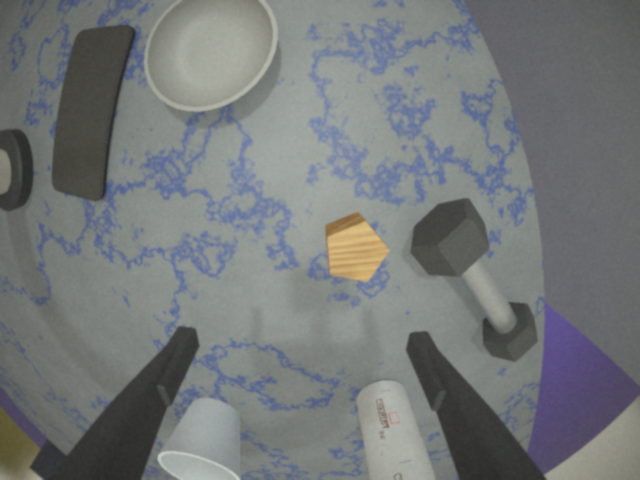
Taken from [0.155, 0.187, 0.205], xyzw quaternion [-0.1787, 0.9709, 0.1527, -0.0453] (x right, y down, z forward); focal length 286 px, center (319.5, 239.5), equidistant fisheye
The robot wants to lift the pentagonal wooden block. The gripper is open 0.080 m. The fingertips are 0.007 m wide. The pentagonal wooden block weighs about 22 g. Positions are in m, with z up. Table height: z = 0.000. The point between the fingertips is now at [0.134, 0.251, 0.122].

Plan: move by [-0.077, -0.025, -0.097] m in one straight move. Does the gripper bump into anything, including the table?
Yes
